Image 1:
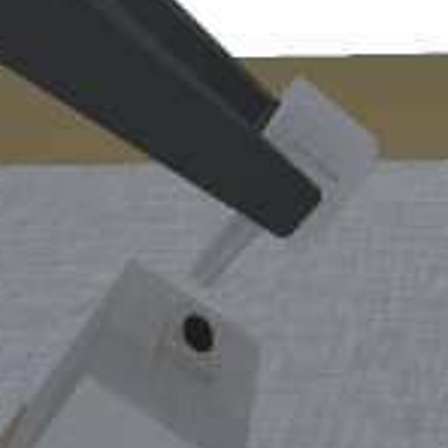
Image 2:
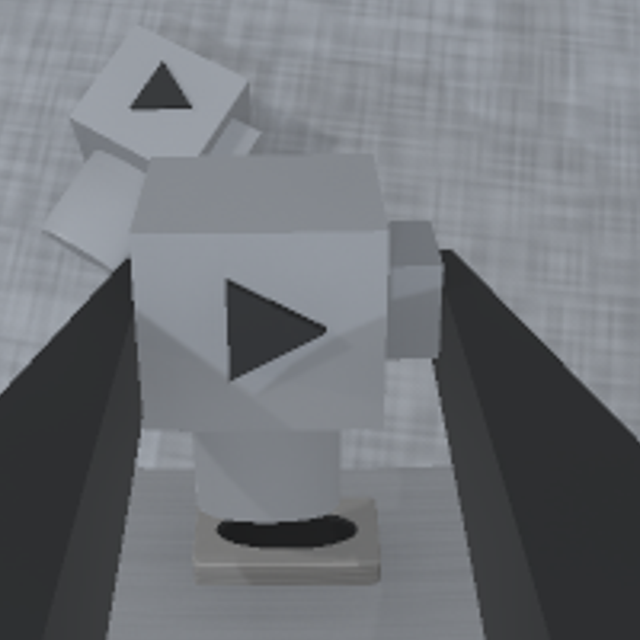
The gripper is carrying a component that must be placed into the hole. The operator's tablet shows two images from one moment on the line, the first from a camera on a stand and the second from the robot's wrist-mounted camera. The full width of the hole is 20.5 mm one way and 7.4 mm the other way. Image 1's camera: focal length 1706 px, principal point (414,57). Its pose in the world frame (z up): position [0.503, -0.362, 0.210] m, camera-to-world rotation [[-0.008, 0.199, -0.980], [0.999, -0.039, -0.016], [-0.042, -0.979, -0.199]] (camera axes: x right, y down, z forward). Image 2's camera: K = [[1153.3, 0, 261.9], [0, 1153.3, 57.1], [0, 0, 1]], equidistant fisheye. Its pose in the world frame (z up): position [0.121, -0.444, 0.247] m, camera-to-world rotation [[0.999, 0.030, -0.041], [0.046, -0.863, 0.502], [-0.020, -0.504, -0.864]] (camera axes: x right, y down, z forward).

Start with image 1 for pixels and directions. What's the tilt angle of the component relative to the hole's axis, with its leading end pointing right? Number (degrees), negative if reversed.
-6
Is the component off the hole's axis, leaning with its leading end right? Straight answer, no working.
No
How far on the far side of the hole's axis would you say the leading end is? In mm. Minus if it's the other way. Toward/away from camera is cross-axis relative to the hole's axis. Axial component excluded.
1.7
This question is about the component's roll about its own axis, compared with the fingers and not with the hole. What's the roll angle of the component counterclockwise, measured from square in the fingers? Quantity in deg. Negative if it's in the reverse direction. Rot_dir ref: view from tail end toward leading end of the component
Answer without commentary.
0
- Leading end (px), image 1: (202,273)
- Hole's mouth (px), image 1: (198,333)
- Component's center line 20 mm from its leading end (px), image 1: (256,211)
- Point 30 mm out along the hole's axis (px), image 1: (270,234)
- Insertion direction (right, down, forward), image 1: [-0.58, 0.80, 0.14]
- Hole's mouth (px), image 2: (287,529)
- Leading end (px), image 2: (268,507)
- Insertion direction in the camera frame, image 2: [0.01, 0.93, 0.37]
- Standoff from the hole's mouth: 12.0 mm
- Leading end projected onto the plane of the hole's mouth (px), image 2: (269,564)
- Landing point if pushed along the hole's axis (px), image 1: (173,312)
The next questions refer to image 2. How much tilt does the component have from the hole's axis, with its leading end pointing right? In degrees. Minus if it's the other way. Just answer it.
1
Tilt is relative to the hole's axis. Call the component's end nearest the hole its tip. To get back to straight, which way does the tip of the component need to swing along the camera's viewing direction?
Away from the camera
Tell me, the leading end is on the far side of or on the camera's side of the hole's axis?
Camera's side
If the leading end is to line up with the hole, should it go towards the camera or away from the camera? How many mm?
7.3 mm away
